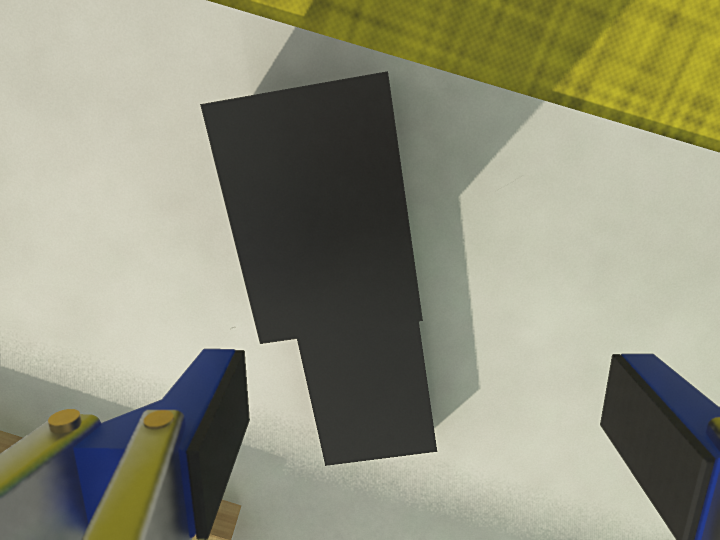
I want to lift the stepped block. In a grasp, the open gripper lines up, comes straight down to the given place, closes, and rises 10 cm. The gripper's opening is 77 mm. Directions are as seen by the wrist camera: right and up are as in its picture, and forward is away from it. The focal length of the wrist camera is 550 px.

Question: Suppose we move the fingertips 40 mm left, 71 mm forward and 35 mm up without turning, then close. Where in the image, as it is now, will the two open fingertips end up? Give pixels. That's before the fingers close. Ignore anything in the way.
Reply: (175, 241) and (398, 243)

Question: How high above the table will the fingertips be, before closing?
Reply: 37 mm

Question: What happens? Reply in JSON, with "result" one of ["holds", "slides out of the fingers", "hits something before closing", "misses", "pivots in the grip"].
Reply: {"result": "hits something before closing"}
